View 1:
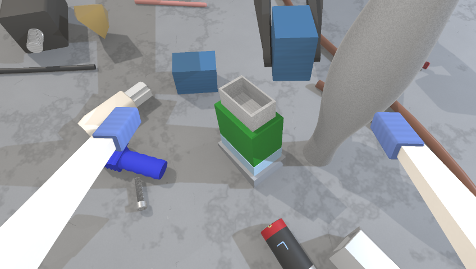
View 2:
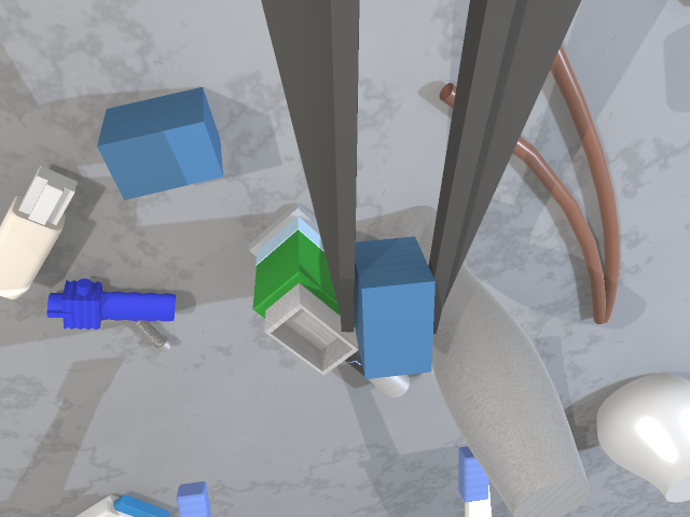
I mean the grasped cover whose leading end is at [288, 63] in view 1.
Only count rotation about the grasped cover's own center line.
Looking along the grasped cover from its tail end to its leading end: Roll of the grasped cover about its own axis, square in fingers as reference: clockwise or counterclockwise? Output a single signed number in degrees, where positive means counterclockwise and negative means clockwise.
3.2
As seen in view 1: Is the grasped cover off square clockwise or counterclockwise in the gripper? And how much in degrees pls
Counterclockwise, 3.2 degrees
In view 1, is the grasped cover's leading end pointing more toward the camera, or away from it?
Away
